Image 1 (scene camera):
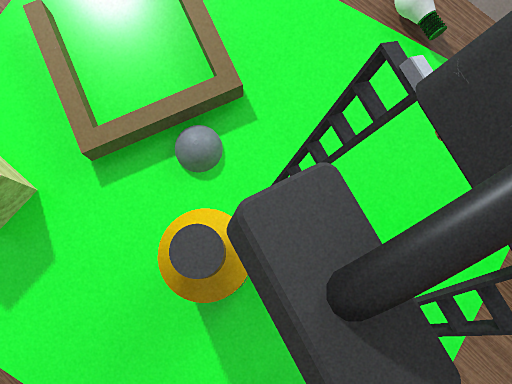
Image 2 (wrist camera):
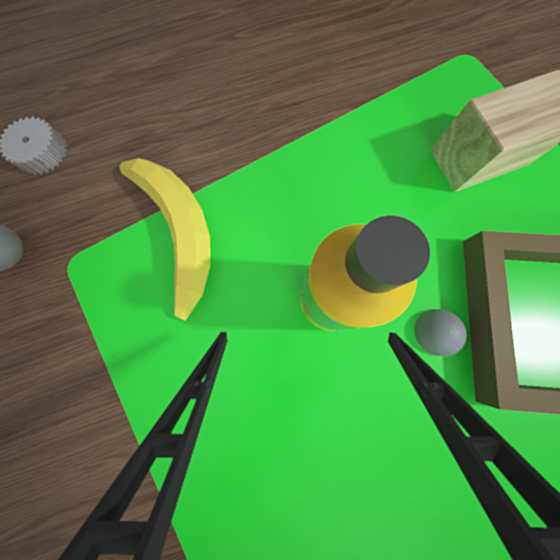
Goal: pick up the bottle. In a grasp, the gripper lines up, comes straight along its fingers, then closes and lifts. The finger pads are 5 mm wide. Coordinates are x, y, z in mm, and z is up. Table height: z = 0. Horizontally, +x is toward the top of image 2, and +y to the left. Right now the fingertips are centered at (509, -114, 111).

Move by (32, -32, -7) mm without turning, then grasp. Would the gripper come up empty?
No.

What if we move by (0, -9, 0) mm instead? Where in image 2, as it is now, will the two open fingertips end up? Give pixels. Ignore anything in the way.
(249, 336) and (410, 337)

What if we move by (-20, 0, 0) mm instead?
(225, 386) and (392, 387)

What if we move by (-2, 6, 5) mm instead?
(209, 342) and (378, 343)

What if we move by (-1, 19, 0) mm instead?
(182, 338) and (342, 339)
